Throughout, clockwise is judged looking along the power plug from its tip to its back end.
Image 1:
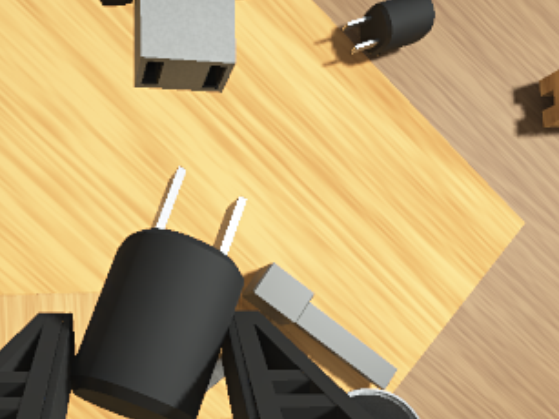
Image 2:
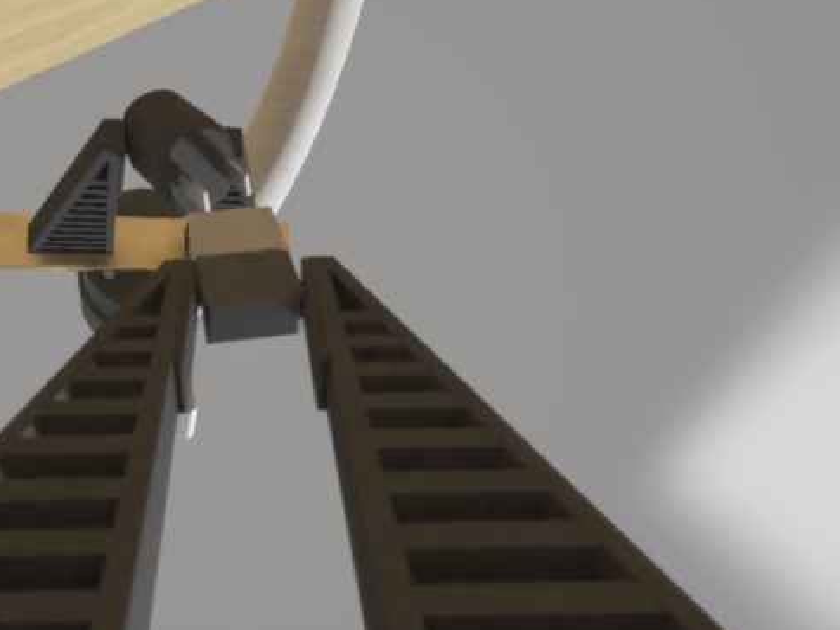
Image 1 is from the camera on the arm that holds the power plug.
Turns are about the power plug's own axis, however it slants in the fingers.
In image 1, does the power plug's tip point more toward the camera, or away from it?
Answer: away
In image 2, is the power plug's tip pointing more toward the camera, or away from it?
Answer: toward
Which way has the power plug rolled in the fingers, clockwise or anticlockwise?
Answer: anticlockwise
